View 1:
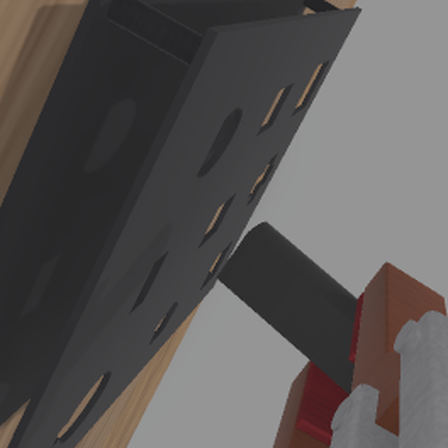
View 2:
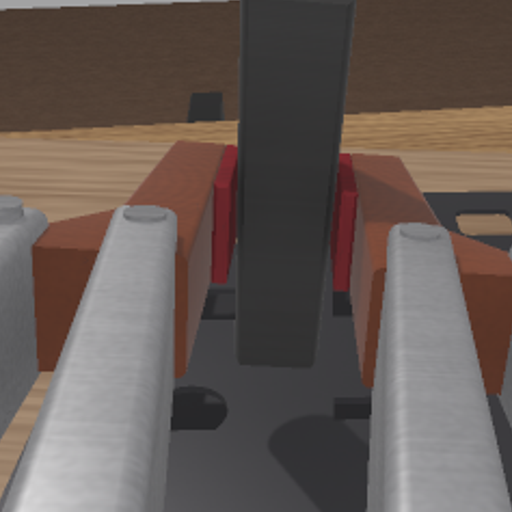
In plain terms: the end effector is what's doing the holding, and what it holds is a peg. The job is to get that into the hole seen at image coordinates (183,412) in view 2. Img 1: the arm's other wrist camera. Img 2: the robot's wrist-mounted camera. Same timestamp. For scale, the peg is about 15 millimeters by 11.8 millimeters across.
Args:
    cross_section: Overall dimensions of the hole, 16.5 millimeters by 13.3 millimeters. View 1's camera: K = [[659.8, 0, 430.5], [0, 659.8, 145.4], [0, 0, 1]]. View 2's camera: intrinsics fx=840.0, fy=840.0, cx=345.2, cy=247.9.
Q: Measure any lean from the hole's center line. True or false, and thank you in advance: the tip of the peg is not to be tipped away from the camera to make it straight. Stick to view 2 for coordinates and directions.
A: True
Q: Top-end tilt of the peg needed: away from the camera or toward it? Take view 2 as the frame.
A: The top end needs tilting 13° away from the camera.
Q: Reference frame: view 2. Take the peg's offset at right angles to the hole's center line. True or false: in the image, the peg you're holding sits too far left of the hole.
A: False
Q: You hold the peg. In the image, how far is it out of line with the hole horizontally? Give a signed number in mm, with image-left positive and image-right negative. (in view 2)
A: -18 mm
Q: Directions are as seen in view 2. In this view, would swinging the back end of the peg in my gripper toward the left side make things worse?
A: No
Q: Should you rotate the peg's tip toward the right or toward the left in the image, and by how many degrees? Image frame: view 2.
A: Toward the right, 4°
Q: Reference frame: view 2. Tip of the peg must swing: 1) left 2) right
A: 2
